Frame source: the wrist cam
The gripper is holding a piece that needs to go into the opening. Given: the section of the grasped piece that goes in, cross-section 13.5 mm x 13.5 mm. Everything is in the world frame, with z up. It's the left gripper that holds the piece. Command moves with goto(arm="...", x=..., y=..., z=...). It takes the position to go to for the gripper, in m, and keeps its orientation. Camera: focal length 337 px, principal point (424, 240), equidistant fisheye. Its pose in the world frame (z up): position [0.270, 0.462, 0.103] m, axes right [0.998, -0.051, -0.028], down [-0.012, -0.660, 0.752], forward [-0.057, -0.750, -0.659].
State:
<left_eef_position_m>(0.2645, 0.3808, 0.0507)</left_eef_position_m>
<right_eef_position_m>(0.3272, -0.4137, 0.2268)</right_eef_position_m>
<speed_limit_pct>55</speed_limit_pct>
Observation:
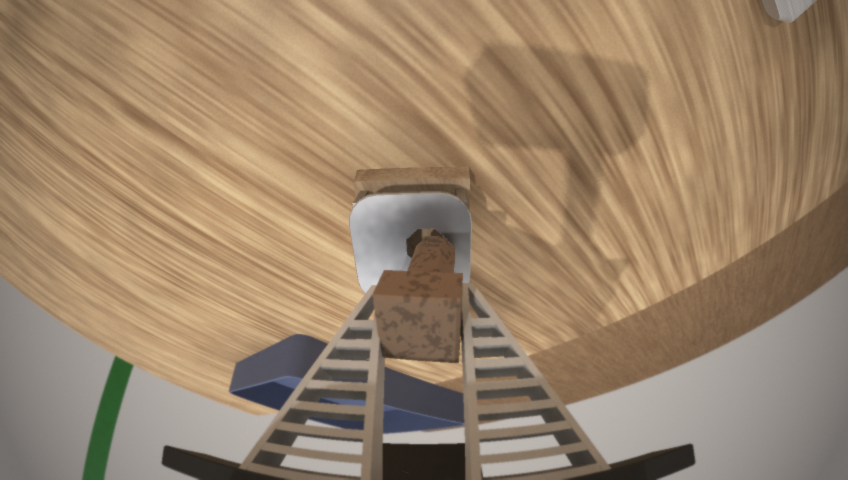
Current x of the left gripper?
0.2645

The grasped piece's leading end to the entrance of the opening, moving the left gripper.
goto(arm="left", x=0.2615, y=0.3826, z=0.0490)
